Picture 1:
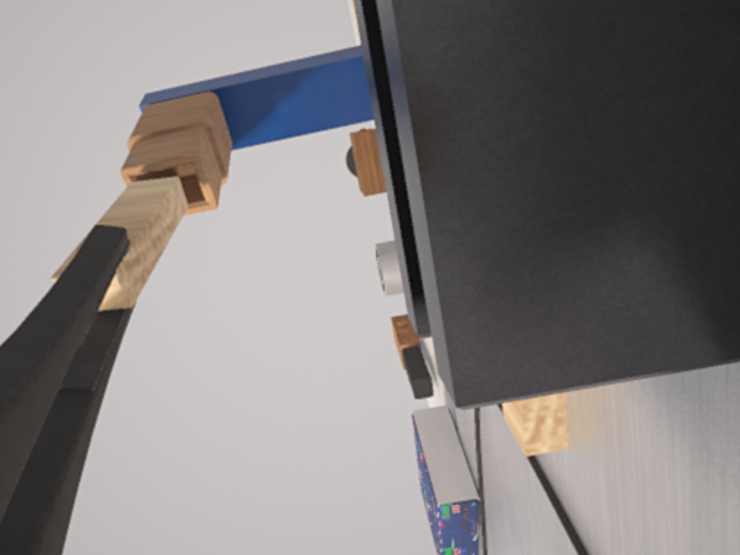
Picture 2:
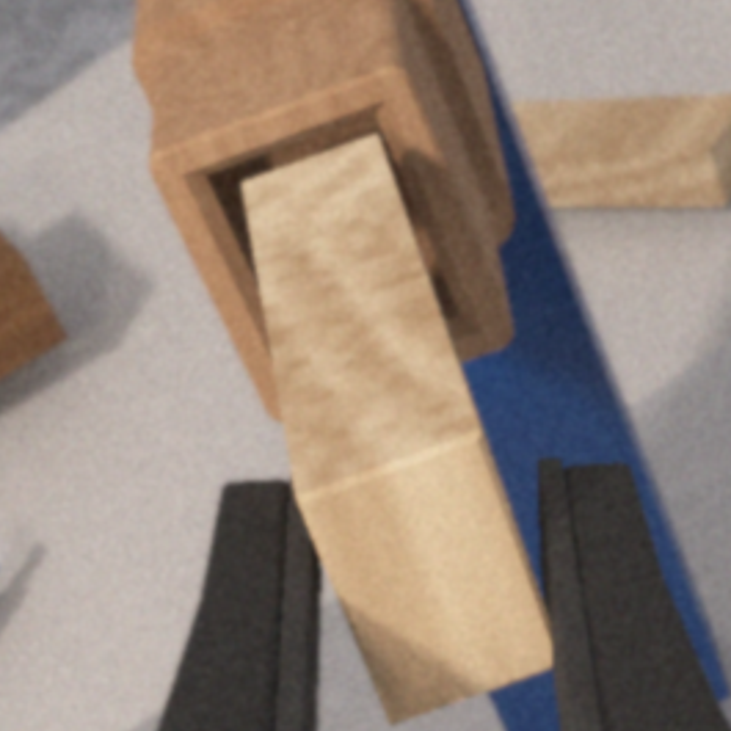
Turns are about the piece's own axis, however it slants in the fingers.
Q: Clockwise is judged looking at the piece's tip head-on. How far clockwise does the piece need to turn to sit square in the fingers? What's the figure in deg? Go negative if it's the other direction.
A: -16.1

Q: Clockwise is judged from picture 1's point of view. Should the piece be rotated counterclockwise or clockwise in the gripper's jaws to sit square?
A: Clockwise

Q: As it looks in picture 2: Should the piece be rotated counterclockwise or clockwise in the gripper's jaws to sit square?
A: Clockwise
